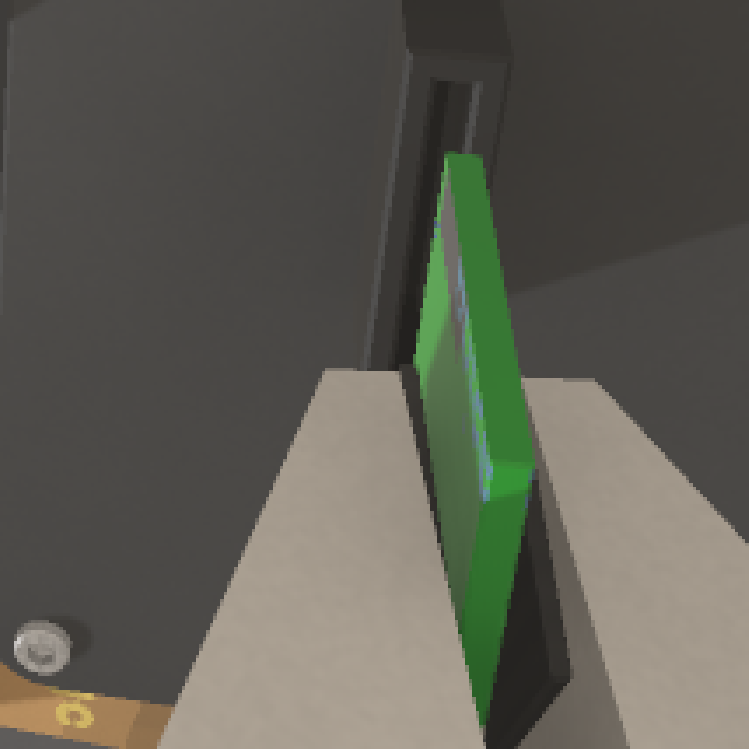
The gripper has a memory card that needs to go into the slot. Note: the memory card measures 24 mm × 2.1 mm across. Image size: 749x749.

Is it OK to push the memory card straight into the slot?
Yes. It's lined up and straight, so guide it straight in.

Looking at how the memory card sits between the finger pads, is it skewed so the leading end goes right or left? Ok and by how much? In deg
right, 9 deg
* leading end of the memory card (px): (438, 316)
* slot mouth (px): (431, 242)
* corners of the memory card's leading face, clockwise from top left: (446, 150), (481, 154), (430, 469), (398, 465)
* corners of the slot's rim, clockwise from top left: (437, 82), (474, 85), (426, 390), (392, 386)
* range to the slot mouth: 13.9 cm
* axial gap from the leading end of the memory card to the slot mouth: 9.6 mm
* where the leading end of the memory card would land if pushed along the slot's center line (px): (429, 241)
